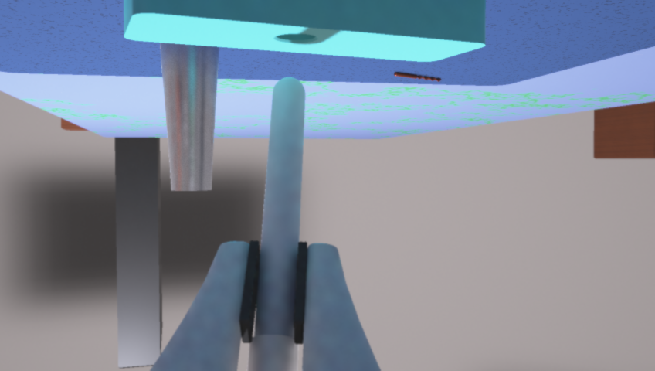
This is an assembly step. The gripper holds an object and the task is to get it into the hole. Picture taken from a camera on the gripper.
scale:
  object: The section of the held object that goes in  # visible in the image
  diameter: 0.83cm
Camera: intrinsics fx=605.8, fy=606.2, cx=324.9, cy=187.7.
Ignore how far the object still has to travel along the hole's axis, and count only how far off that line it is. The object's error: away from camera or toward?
Away from the camera.
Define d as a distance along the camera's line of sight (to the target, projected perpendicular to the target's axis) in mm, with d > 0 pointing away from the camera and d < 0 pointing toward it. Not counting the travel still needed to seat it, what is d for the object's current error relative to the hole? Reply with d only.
10.1
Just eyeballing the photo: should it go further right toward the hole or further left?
It should go further right.
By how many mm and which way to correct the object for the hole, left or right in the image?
1.6 mm right
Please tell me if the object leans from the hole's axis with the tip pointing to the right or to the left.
Right
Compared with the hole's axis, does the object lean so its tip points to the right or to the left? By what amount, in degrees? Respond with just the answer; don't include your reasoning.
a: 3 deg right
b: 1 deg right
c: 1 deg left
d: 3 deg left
a
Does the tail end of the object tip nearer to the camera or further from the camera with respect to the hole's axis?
Nearer
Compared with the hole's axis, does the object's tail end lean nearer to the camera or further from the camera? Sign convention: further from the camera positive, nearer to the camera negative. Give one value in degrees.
-32
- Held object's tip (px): (289, 81)
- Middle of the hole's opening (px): (295, 38)
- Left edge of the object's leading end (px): (282, 80)
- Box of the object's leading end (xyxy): [282, 76, 297, 86]
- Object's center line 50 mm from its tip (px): (278, 264)
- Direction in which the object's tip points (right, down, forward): [0.02, -0.87, 0.49]
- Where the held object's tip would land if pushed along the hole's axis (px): (289, 46)
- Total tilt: 32 deg
